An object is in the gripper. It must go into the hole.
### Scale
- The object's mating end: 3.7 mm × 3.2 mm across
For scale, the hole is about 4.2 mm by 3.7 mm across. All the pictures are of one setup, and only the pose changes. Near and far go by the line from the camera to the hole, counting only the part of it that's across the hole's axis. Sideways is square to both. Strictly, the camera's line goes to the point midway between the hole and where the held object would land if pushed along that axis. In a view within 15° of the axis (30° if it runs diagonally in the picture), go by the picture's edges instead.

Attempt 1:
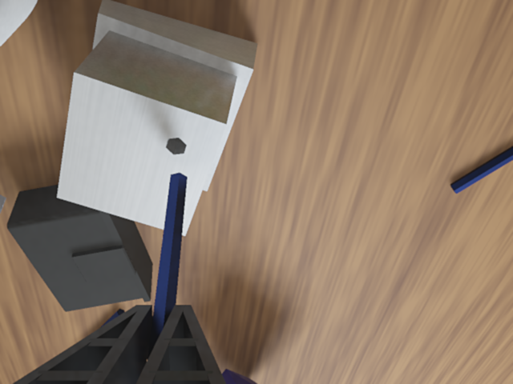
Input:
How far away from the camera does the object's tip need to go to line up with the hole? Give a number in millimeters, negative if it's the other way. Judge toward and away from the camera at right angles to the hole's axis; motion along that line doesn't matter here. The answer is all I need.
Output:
-3.8
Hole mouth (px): x=176, y=146
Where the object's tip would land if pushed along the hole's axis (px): x=182, y=165

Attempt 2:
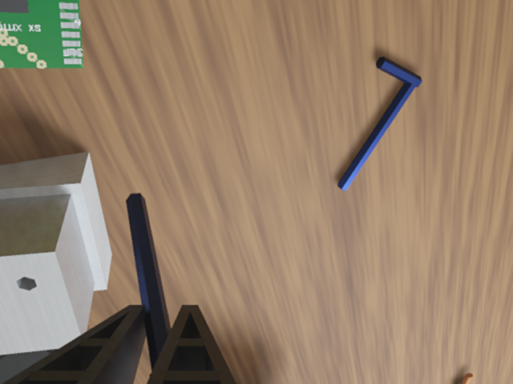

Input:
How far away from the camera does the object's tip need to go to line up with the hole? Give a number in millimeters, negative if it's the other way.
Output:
27.5
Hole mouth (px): x=26, y=283
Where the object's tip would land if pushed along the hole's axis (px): x=135, y=197

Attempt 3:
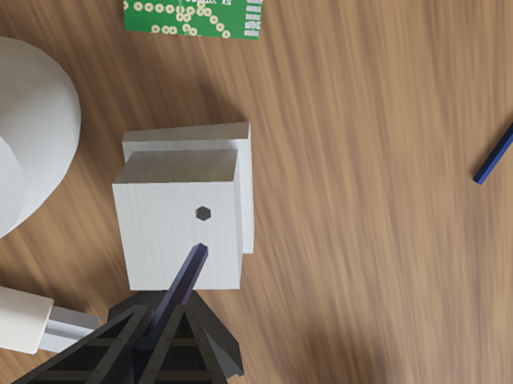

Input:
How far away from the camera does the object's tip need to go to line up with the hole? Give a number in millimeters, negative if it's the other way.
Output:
0.4
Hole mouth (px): x=203, y=213
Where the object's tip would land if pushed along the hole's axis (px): x=209, y=213

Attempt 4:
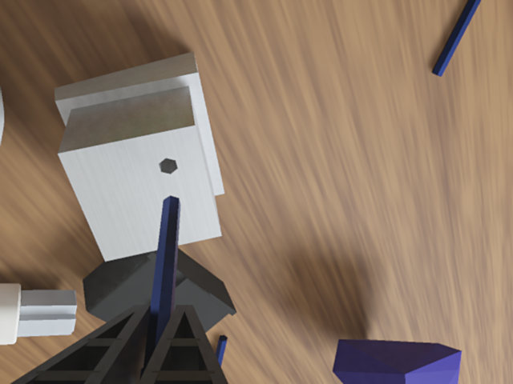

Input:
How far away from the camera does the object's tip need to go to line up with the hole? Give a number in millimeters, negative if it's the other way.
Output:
-1.8
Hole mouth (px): x=168, y=166
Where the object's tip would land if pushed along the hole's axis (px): x=170, y=173

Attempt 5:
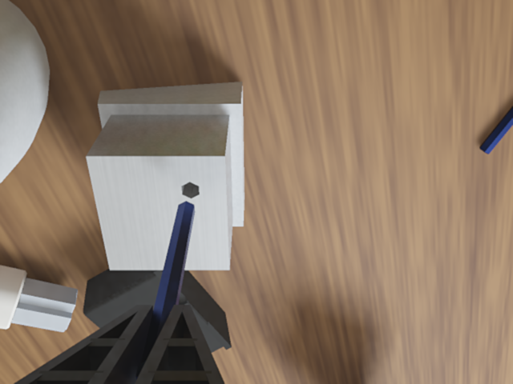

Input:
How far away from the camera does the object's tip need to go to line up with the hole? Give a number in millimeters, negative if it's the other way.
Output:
0.0
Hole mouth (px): x=190, y=190
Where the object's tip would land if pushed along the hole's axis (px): x=190, y=190

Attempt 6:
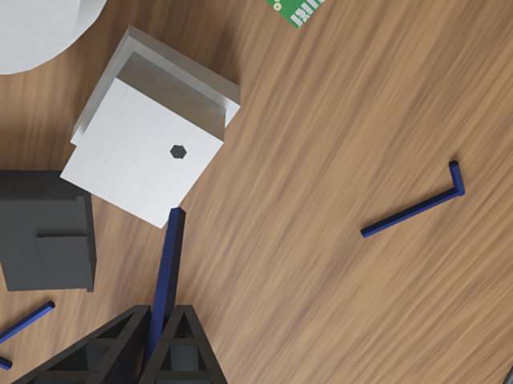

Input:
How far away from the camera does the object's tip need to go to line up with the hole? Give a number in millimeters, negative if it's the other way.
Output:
-1.2
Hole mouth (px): x=178, y=151
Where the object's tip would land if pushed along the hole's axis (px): x=188, y=158

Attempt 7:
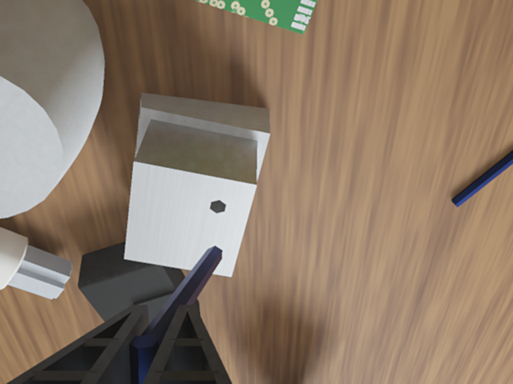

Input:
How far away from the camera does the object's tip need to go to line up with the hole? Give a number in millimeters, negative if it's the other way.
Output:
1.1
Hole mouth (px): x=217, y=206
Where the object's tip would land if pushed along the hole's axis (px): x=221, y=203

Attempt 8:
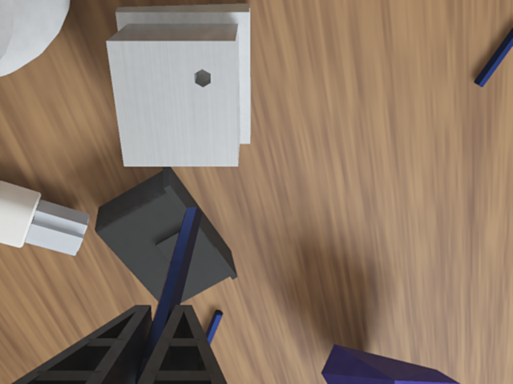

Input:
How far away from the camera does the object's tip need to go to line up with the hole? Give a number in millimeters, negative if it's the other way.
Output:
-19.5
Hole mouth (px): x=202, y=78
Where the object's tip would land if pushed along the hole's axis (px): x=204, y=160
